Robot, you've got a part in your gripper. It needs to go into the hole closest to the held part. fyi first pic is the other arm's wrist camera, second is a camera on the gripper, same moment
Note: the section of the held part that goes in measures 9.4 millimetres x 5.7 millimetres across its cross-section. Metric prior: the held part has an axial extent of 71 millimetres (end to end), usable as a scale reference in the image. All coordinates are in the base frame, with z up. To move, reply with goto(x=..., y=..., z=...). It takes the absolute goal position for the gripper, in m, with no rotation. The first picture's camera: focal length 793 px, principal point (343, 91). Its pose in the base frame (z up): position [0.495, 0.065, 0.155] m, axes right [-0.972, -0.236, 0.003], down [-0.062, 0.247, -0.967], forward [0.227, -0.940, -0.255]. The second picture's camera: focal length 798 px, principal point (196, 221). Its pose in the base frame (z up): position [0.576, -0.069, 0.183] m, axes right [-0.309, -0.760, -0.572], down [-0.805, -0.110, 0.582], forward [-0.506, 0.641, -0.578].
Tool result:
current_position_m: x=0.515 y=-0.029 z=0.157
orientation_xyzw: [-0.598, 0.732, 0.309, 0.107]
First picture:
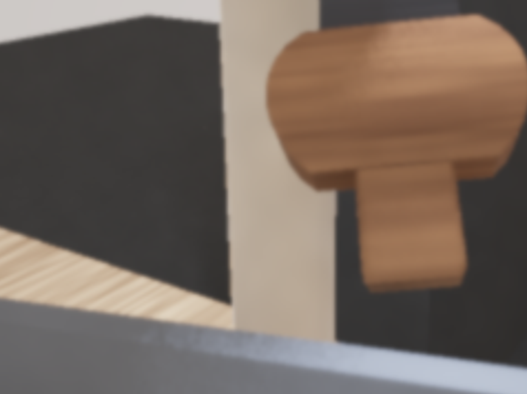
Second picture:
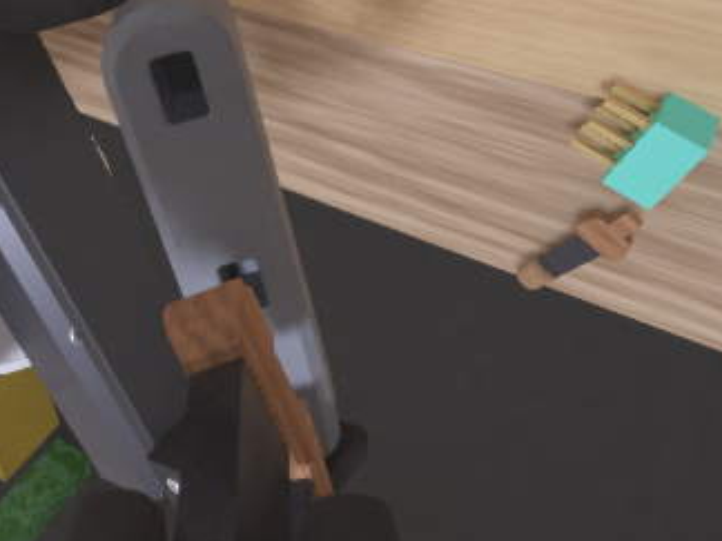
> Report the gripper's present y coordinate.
-0.029
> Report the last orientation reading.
[-0.598, 0.732, 0.309, 0.107]
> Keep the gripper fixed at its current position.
goto(x=0.515, y=-0.029, z=0.157)
